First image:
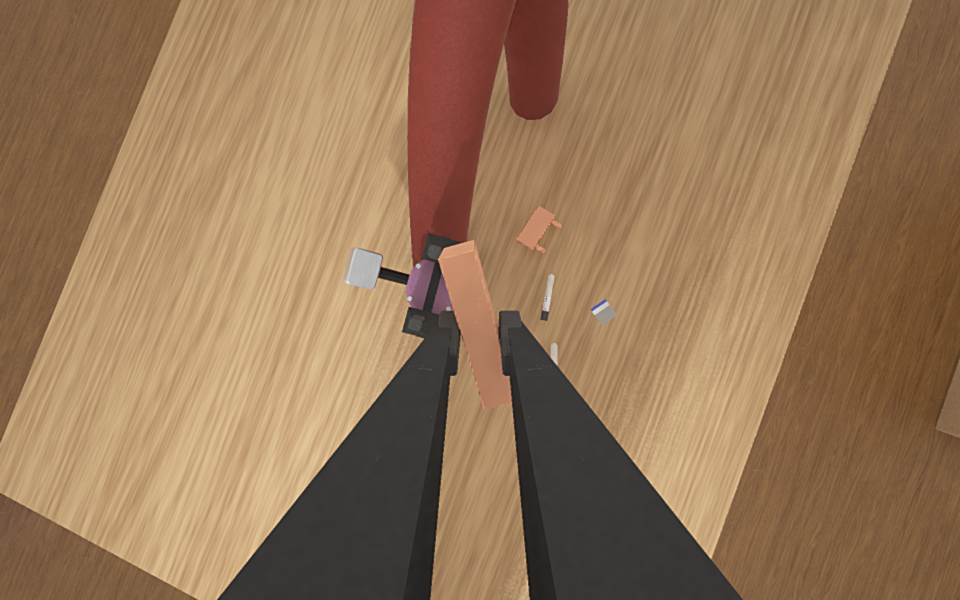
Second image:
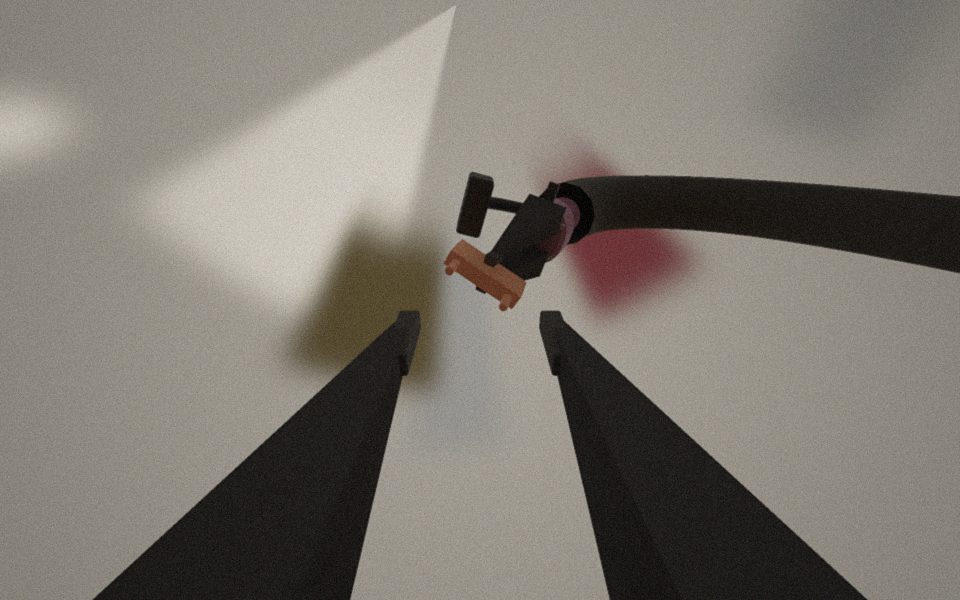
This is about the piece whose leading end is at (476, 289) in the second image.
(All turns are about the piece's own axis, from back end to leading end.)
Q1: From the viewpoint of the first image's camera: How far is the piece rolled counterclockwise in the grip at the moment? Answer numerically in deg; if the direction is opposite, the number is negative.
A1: 15
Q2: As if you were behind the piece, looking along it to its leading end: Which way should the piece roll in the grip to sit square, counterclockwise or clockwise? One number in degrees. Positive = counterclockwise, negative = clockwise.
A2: -15
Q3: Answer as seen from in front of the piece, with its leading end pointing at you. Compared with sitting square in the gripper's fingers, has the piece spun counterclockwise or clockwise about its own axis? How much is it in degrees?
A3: clockwise, 15°
